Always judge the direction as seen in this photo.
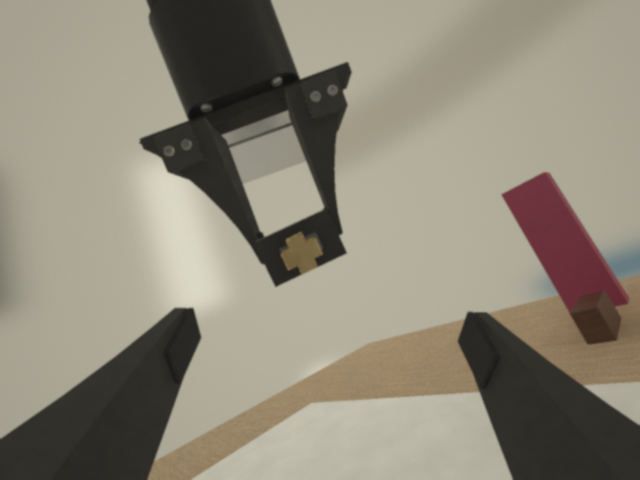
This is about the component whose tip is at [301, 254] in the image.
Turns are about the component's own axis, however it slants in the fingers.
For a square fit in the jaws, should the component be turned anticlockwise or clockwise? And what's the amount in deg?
clockwise, 4°
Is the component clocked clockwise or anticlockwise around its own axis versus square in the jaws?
anticlockwise
